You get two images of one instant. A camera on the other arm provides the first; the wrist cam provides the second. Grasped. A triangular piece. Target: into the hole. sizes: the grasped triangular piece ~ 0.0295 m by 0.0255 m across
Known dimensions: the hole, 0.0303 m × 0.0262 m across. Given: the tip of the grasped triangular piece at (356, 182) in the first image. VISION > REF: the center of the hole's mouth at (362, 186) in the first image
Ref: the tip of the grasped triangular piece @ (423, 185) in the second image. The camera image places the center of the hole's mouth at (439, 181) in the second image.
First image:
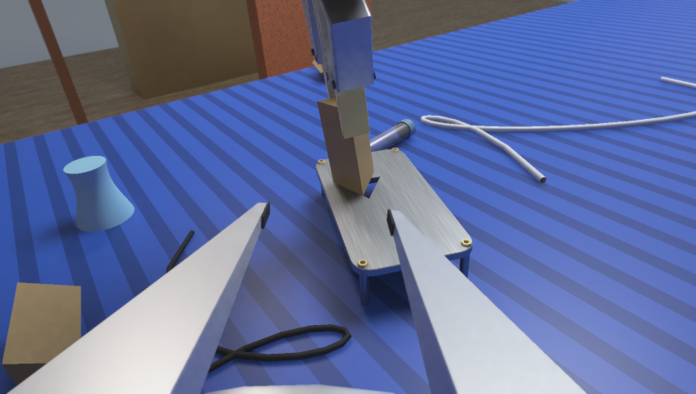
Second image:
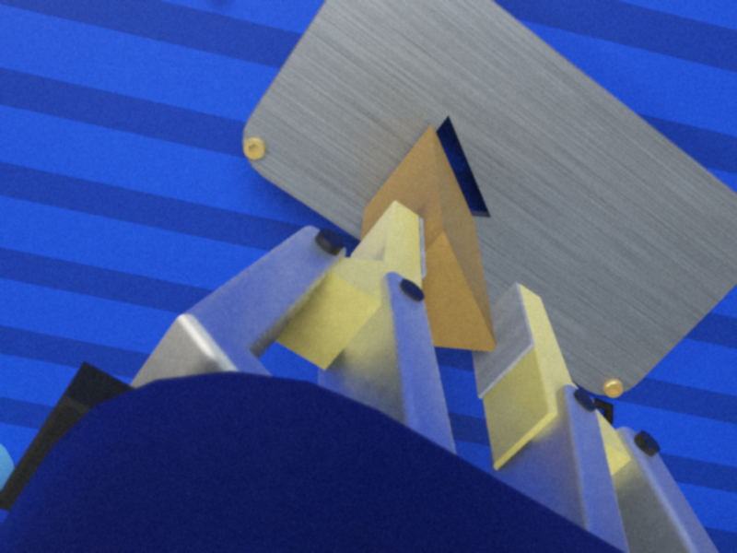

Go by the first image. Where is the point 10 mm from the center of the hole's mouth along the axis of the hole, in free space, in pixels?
(361, 172)
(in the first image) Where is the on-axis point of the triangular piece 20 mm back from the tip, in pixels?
(352, 157)
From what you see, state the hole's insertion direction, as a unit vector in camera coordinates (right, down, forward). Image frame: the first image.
[0.07, 0.85, 0.52]
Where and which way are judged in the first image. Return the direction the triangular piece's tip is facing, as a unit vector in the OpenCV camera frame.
[0.15, 0.82, 0.55]
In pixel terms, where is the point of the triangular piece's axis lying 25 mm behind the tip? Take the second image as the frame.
(425, 228)
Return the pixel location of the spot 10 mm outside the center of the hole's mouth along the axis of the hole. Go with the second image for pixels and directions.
(442, 193)
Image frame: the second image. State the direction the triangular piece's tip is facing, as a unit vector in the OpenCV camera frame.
[0.03, -0.50, 0.87]
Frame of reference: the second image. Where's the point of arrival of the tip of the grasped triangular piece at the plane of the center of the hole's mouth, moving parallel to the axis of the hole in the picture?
(422, 184)
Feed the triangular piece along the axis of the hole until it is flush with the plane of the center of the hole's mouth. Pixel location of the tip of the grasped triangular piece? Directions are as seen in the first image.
(356, 184)
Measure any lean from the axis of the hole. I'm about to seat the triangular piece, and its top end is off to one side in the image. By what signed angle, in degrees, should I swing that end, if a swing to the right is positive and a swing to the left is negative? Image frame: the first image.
5°
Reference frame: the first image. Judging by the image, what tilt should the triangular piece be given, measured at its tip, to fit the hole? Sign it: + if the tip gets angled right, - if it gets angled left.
-5°
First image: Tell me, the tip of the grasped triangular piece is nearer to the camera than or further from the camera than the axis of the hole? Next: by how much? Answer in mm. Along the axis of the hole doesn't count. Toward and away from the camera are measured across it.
2.3 mm further
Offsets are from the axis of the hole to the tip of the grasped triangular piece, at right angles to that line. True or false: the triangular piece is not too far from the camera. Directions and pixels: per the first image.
False
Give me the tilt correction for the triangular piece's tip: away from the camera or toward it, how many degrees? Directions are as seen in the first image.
Toward the camera, 3°
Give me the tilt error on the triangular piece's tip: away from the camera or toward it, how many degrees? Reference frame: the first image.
Away from the camera, 3°
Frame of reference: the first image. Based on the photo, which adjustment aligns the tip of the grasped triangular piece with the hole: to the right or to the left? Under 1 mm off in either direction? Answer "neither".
right
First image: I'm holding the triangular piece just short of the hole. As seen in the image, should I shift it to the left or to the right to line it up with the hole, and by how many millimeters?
To the right, 3.8 mm
